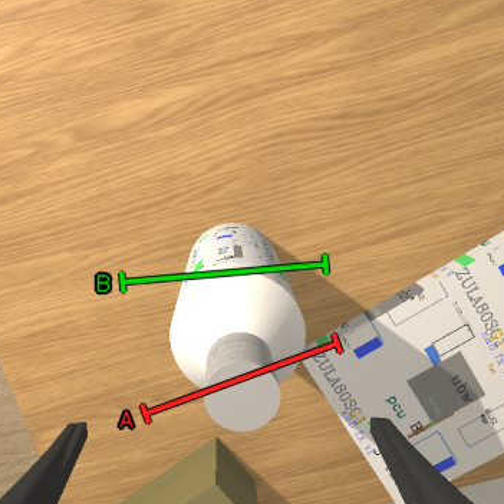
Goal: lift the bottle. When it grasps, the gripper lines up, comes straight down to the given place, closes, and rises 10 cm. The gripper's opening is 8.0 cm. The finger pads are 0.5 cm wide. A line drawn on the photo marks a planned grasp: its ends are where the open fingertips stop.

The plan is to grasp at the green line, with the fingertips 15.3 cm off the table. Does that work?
No
